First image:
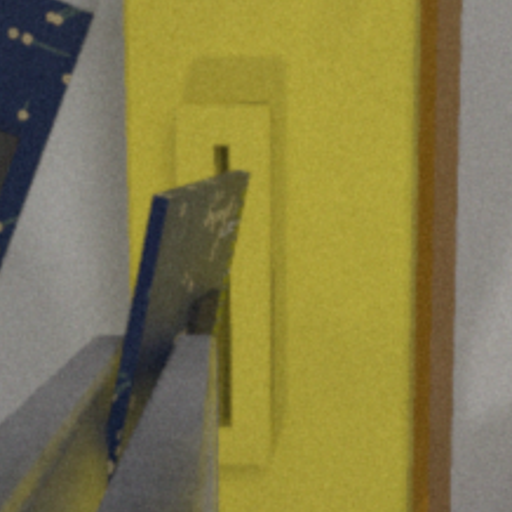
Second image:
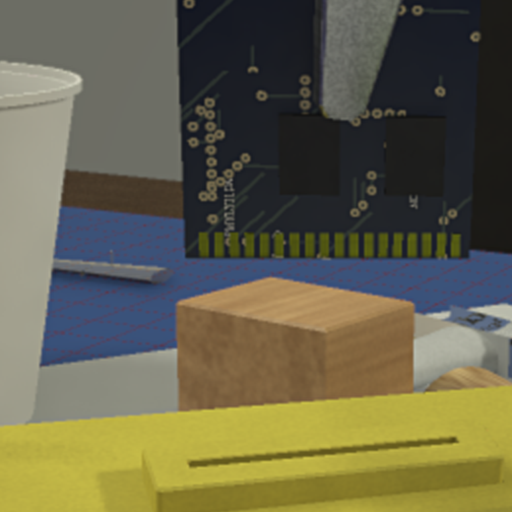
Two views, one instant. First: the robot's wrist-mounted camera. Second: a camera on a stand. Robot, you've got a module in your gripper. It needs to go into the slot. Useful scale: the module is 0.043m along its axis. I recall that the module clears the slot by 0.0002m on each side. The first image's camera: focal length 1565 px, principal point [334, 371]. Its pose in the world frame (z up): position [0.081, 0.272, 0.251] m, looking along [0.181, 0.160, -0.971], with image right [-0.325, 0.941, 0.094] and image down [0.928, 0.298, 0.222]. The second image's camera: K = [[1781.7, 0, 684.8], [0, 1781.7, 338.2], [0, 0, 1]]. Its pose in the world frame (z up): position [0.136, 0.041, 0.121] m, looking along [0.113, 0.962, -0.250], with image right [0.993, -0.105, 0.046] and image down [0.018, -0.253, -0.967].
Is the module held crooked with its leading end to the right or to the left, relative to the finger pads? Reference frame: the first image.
Right

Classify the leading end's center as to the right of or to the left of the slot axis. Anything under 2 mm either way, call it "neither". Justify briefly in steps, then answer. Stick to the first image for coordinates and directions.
Leading end at [211, 330], slot at [222, 289]
Gap along the axis ≈ 28.8 mm
Pushed straight in, it lands at [245, 289]
Its miss has a component of 22.3 px to the right
Scale that way ≈ 7.26 px/mm
Offset = 22.3 / 7.26 = 3.1 mm
So: Right

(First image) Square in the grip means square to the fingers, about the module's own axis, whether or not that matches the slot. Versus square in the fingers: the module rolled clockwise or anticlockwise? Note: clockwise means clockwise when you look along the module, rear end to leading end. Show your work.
Across its leading end, its midline runs from [204, 329] to [217, 332]
Square in the fingers, that would run from [204, 330] to [218, 330]
So it's rolled about 13° clockwise
So: Clockwise

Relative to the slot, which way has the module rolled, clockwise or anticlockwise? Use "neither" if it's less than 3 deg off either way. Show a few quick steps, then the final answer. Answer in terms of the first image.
Across its leading end, its midline runs from [204, 329] to [217, 332]
Matched to the slot, that would run from [204, 330] to [218, 330]
So it's rolled about 12° clockwise
So: Clockwise

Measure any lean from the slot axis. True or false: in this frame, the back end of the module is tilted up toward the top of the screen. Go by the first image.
True

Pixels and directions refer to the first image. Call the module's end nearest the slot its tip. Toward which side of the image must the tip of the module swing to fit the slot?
Left

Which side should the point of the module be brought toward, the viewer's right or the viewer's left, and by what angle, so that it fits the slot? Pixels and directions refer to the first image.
The viewer's left, 2°

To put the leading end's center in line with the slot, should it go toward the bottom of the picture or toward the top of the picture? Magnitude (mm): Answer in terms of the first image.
Down, 0.1 mm

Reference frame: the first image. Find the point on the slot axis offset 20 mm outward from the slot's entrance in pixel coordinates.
[198, 317]

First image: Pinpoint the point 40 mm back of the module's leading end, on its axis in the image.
[128, 396]

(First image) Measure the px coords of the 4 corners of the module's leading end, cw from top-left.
[237, 169], [251, 172], [185, 485], [173, 482]

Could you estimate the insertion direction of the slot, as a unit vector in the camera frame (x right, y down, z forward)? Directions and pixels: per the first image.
[0.08, -0.22, 0.97]

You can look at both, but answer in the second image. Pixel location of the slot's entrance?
[327, 450]

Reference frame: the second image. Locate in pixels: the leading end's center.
[329, 257]

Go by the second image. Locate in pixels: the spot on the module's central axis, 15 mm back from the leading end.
[330, 156]

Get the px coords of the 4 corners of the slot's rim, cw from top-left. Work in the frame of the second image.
[187, 460], [455, 435], [459, 442], [190, 467]

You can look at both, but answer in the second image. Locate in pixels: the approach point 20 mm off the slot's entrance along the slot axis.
[333, 323]

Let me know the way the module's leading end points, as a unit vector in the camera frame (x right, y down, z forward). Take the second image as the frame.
[-0.09, 0.89, 0.45]

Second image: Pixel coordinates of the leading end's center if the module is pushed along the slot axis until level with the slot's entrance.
[321, 441]

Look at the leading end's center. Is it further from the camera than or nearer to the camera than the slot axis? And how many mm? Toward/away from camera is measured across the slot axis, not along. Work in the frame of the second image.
Further, 2.9 mm

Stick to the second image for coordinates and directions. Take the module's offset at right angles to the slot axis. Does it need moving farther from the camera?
No.
